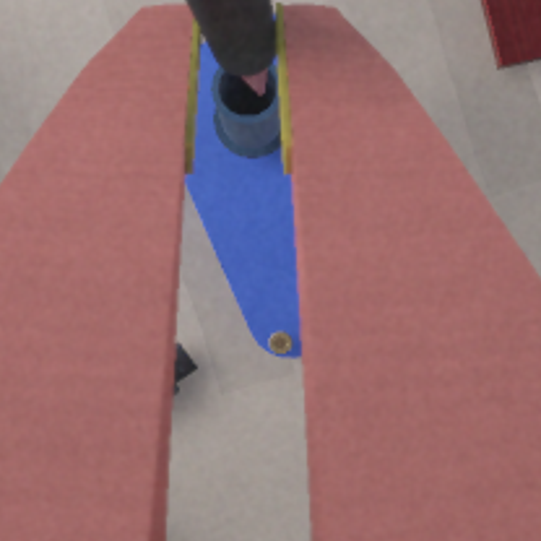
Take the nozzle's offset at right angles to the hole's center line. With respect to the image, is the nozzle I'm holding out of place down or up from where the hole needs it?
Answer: down
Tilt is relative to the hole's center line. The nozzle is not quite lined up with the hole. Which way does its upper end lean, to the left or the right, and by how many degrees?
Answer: To the left, 2.5°
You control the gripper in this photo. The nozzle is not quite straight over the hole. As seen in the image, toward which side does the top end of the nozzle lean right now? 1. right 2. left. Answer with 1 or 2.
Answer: 2
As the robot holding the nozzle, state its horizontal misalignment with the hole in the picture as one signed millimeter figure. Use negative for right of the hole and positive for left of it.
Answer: -3 mm
